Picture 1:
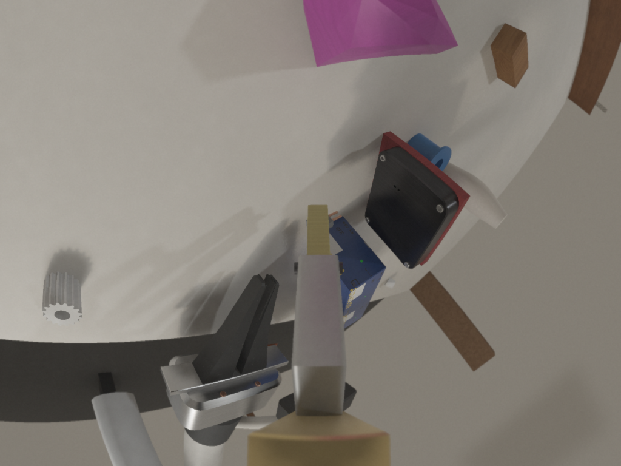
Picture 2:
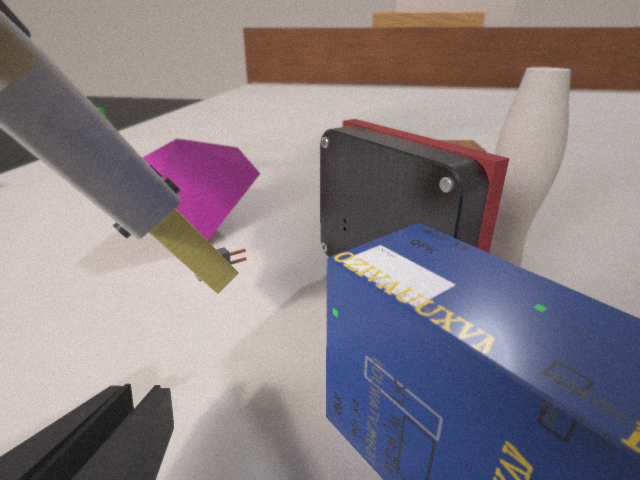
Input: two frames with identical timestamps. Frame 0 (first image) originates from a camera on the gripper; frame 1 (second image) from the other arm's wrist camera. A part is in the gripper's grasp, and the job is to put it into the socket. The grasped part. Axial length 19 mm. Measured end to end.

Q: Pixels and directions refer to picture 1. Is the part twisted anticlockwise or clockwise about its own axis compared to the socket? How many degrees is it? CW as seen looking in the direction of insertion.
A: Can't tell exactly from this view: somewhere between 23 degrees clockwise and 6 degrees anticlockwise. A closer look or another angle would help.
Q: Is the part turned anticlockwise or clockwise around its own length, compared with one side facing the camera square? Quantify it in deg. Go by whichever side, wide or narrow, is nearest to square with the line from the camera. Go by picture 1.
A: Unclear from this view: probably between 3 degrees clockwise and 45 degrees anticlockwise. A closer look or another angle would help.
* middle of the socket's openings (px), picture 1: (396,188)
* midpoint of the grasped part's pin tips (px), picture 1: (339,213)
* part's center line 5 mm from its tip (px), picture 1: (331,217)
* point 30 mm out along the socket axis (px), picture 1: (359,206)
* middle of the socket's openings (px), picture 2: (344,225)
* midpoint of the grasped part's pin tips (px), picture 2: (245,254)
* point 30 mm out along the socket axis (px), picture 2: (282,244)
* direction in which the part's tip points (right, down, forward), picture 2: [0.83, -0.25, 0.50]
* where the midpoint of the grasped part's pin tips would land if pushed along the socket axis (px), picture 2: (342,224)
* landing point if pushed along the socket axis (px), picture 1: (396,186)
